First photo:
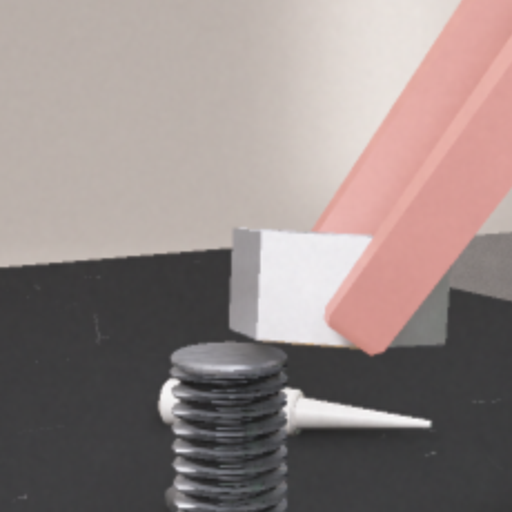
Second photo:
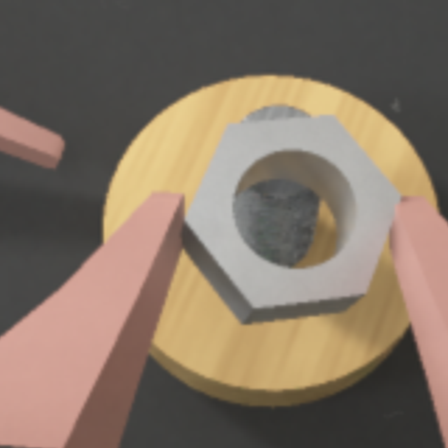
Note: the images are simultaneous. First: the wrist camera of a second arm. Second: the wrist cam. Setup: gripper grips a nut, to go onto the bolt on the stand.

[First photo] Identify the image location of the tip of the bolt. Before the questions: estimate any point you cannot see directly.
[229, 353]
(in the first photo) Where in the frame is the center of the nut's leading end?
[335, 337]
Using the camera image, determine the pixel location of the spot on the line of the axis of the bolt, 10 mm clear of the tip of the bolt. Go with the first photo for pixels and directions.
[228, 293]
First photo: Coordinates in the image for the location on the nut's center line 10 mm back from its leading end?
[338, 277]
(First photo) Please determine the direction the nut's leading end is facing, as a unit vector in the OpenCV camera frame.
[-0.06, 0.98, 0.17]
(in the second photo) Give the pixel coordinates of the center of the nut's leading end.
[280, 233]
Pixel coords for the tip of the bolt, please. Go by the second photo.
[279, 149]
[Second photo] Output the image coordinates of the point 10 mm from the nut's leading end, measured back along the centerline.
[288, 219]
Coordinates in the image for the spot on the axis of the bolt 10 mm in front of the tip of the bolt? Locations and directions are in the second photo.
[282, 127]
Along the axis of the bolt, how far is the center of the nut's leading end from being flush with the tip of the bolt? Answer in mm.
2 mm
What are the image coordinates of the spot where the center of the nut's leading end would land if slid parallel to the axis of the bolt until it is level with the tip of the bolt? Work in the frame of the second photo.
[279, 237]
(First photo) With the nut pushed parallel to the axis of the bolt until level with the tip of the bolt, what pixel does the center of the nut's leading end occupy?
[335, 351]
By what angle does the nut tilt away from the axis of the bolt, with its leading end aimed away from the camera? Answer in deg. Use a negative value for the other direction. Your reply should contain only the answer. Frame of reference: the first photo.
-6.7
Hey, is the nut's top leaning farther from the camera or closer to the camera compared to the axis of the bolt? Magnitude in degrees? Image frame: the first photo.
6.7° farther
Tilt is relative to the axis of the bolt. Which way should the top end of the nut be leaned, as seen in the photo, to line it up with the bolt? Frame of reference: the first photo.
Left
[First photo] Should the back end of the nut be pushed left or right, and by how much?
Left, 3.0°
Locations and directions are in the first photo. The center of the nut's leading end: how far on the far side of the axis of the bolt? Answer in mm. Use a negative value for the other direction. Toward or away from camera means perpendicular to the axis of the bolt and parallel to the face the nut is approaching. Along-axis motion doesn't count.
2
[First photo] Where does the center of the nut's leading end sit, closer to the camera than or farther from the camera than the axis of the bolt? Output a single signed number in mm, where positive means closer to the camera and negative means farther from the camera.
-2
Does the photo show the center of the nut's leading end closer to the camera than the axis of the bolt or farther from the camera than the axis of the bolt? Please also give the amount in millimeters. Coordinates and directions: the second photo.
18 mm closer
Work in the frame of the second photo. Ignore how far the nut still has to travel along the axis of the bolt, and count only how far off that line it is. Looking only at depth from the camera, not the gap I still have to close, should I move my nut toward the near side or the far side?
Toward the far side.
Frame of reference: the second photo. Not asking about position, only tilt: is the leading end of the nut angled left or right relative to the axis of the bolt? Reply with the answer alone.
Left
